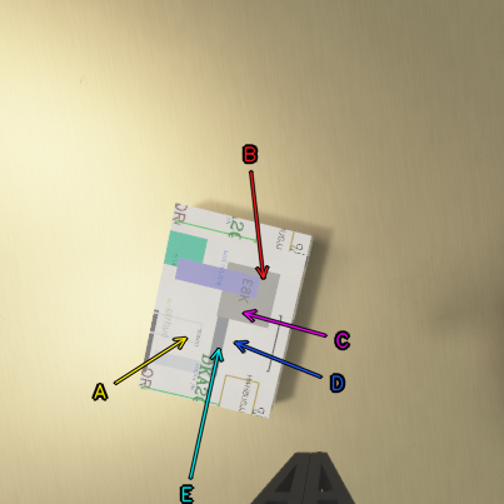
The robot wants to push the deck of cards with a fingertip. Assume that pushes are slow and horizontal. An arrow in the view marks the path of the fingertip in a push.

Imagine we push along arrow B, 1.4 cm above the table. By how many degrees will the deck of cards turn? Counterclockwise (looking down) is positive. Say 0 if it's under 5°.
-12
